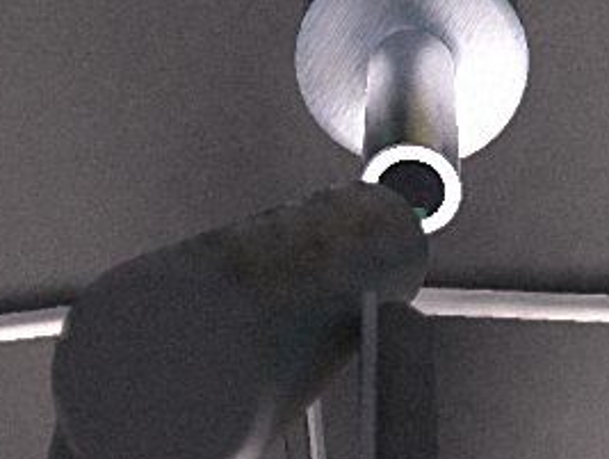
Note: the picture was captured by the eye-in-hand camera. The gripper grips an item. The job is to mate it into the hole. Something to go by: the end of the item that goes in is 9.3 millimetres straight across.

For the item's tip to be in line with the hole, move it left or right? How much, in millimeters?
1.4 mm left
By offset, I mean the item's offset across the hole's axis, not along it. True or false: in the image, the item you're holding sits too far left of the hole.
False
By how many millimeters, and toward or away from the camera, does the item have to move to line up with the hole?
2.2 mm away from the camera.
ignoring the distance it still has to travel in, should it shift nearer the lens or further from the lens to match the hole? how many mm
further from the lens, 2.2 mm
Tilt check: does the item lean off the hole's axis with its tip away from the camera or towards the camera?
away
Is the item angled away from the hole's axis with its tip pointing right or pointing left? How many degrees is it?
9° right
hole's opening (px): (410, 190)
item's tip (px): (419, 213)
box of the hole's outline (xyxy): [375, 159, 445, 222]
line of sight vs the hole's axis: 30°
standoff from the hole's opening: 10.6 mm
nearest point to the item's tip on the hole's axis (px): (410, 226)
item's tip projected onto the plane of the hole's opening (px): (419, 178)
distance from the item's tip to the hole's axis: 2.6 mm
